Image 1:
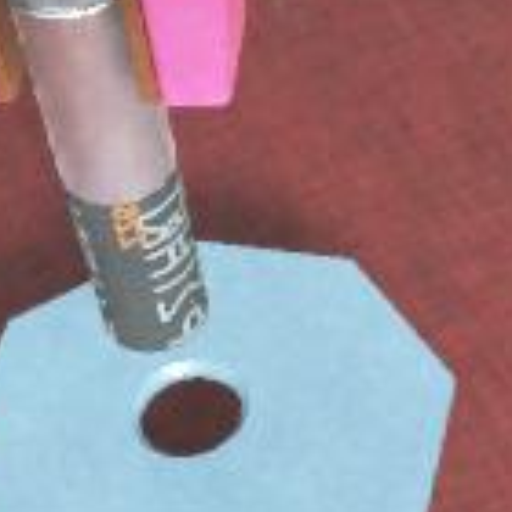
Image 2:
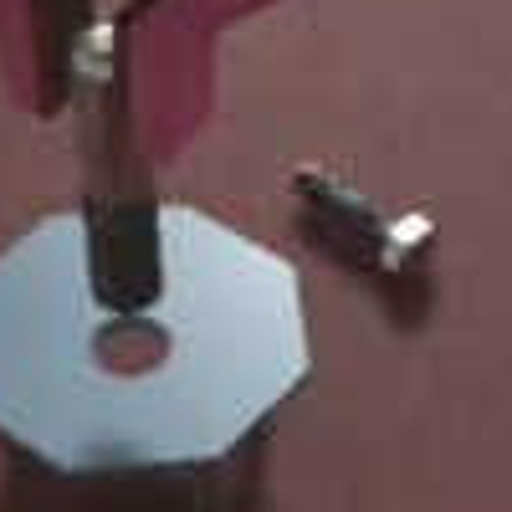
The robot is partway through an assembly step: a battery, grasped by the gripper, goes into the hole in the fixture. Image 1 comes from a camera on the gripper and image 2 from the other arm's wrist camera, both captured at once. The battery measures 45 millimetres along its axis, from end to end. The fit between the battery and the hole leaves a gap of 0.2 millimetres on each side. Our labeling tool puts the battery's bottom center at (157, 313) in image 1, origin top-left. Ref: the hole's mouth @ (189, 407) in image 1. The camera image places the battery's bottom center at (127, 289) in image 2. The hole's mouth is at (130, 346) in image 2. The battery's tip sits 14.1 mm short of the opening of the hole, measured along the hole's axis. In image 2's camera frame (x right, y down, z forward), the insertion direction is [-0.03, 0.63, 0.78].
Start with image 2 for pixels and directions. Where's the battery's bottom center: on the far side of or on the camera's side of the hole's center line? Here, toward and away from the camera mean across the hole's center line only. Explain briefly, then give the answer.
Image 2: bottom at (127, 289), hole at (130, 346)
Image 1: bottom at (157, 313), hole at (189, 407)
Let g be the gap along the axis, d the offset away from image 2's camera, and s the offset to the right in image 2
s ≈ 0.2 mm
In image 2 it looks 8.0 mm out along the axis: 0.68 g + 0.74 d = 8.0
In image 1 it looks 10.1 mm out along the axis: 0.6 g - 0.77 d - 0.22 s = 10.1
Solving: g = 14.1 mm, d = -2.2 mm
So: Camera's side
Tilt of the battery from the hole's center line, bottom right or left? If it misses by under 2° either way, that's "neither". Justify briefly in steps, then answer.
Bottom at (127, 289)
30 mm back along its center line: (113, 132)
If it were straight, that would be at (113, 132)
The difference has a component of 0.0 px left
At about 7.59 px/mm, that's 0.0 / 7.59 = 0.0 mm
Its upper end leans asin(0.0 / 30) = 0° that way
So: neither
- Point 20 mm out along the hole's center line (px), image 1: (159, 288)
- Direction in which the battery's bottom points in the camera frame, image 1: [0.00, 0.69, 0.73]
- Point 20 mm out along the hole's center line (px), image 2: (121, 250)
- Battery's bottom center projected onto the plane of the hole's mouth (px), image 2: (132, 356)
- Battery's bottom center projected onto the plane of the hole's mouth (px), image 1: (178, 396)
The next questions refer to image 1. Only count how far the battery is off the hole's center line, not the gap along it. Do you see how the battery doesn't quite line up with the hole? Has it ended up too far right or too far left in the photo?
It's ended up too far left.
